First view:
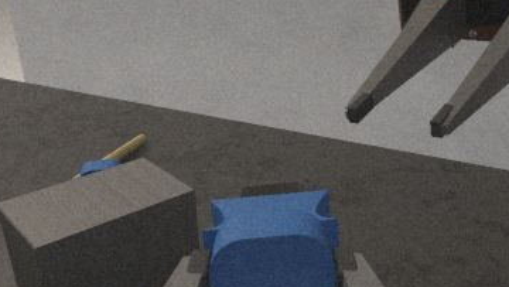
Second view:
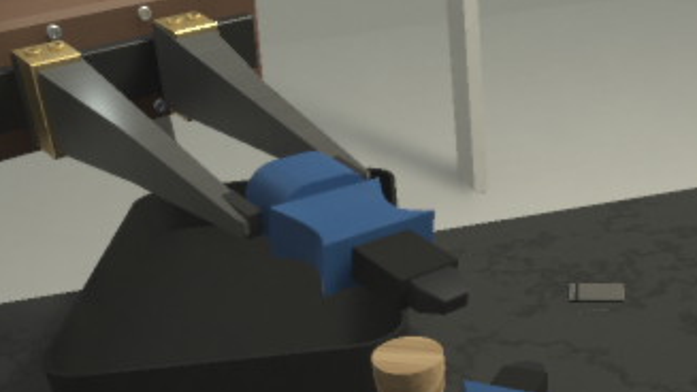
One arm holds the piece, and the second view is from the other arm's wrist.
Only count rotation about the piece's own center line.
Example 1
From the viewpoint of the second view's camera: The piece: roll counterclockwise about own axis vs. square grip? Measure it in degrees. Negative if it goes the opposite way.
-4.4

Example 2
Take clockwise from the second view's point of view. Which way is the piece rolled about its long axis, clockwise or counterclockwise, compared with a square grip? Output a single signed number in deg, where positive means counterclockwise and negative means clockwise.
-4.4

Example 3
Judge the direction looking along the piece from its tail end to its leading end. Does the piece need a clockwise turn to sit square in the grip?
yes
